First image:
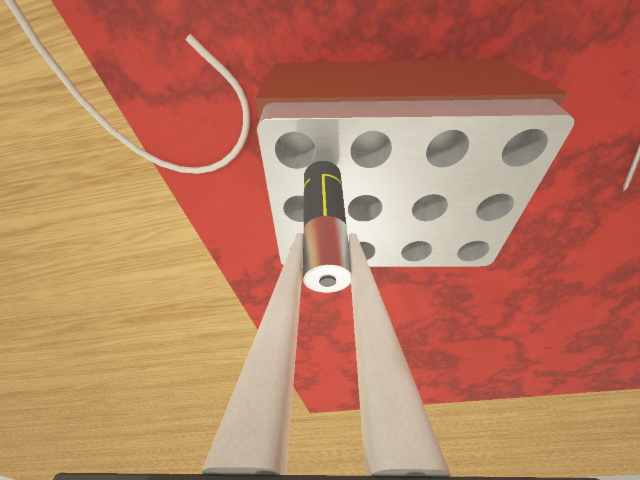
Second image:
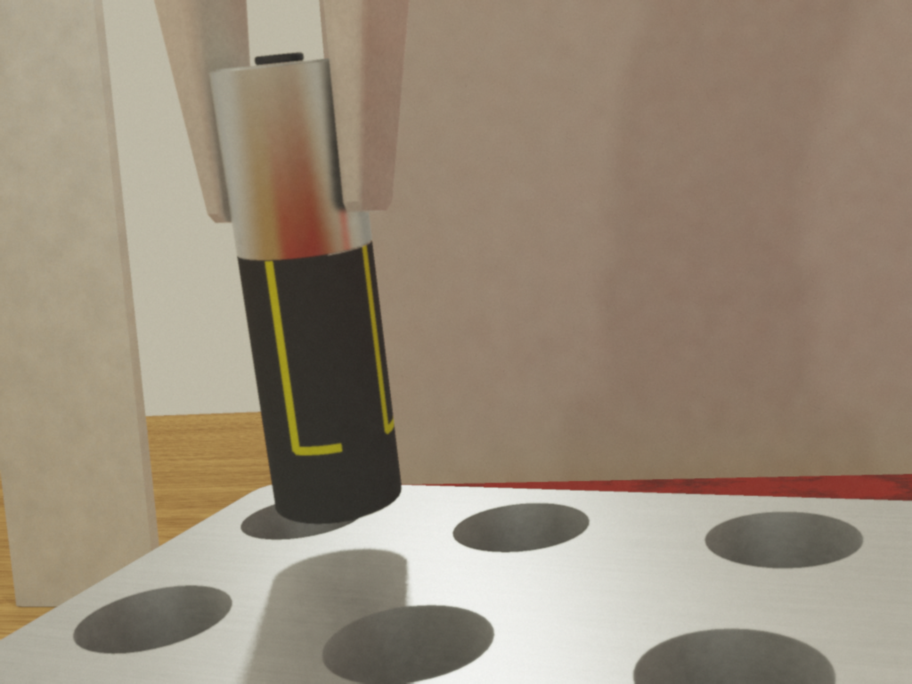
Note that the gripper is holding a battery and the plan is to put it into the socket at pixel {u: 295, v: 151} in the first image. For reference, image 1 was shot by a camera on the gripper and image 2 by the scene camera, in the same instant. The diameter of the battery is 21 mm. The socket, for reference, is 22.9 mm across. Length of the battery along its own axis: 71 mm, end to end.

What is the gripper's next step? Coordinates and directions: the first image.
Swing the battery's back end 3° left and 3° toward the camera, pivoting on its tip. Shift the battery 16.1 mm left and 9.4 mm toward the camera. Then guide it straight in.
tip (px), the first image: [322, 176]
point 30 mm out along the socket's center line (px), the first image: [291, 183]
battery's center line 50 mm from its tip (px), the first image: [325, 243]
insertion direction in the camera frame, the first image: [0.01, -0.73, 0.68]
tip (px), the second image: [339, 498]
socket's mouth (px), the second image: [304, 516]
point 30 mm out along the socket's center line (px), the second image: [280, 354]
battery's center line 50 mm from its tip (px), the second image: [298, 196]
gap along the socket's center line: 7.9 mm
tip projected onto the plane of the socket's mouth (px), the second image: [345, 543]
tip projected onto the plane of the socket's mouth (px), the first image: [322, 168]
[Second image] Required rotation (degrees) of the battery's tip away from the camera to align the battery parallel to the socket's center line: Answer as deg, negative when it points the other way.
-4
